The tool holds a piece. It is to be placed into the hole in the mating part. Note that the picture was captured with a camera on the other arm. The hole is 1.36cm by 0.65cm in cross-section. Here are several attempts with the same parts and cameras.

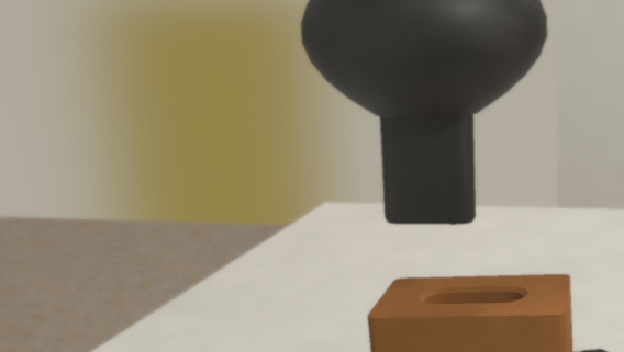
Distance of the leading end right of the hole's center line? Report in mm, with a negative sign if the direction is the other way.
-5.0

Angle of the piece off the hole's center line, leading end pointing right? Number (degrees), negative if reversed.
-2

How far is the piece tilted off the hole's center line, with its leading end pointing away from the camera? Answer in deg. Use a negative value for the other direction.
0

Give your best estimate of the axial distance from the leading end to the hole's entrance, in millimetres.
11.3 mm

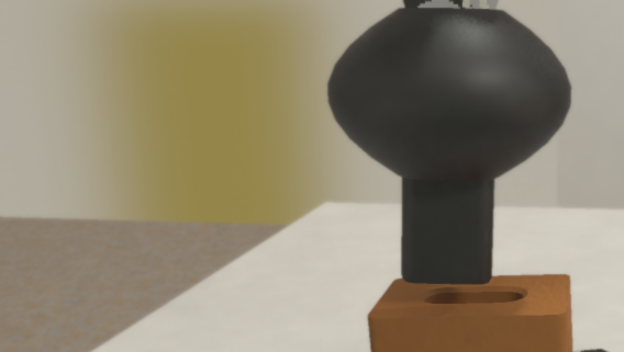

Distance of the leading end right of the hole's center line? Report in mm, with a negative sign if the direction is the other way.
-3.4

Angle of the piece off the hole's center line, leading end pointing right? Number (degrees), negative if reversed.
-5

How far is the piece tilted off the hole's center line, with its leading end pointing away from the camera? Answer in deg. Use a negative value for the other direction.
-1

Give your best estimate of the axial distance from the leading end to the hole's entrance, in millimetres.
3.4 mm

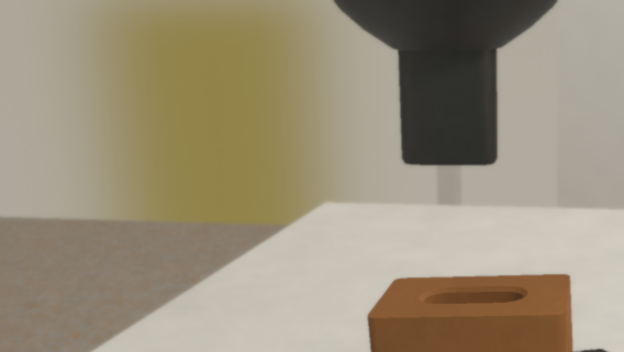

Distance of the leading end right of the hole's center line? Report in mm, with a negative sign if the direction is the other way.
-1.9

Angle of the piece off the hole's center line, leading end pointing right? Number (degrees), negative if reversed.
-3

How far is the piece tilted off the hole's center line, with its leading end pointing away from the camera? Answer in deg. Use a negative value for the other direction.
1

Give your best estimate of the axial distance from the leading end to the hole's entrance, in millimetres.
19.3 mm

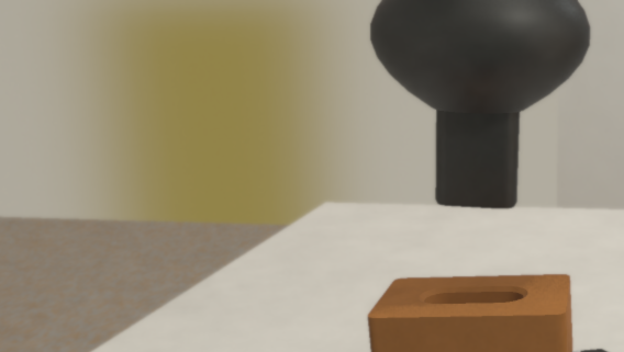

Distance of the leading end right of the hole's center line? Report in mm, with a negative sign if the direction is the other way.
1.2

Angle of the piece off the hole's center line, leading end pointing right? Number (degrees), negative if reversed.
-5

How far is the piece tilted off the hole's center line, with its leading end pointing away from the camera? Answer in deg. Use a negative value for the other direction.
1

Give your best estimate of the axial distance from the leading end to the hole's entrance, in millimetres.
10.1 mm

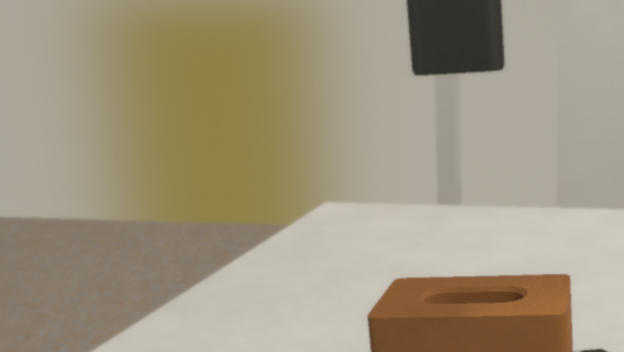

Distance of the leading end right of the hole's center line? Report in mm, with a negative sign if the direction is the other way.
0.0

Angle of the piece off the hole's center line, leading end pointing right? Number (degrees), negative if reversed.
0

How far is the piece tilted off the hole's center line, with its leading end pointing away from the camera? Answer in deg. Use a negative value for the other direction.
0

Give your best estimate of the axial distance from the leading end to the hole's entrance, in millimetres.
29.8 mm

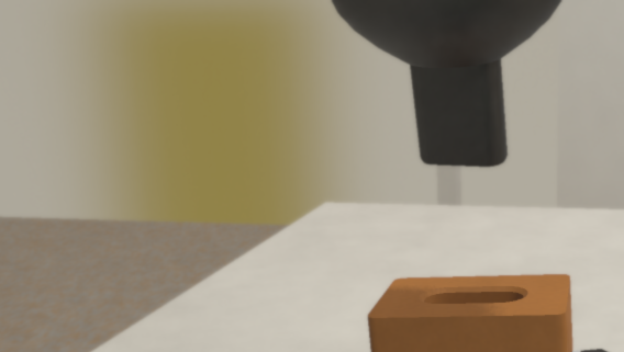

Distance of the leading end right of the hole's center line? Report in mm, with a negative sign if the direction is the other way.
-0.1

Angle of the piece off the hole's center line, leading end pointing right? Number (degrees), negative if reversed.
1

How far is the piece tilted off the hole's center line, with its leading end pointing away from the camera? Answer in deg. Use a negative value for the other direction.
11

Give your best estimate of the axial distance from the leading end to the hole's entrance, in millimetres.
18.3 mm

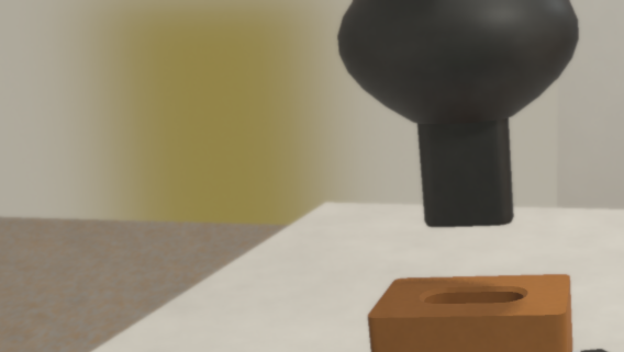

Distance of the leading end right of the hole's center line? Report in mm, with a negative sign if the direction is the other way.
0.1

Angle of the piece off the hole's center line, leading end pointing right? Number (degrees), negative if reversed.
0

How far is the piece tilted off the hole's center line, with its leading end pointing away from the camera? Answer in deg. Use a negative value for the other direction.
0

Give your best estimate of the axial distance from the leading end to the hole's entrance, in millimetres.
10.1 mm
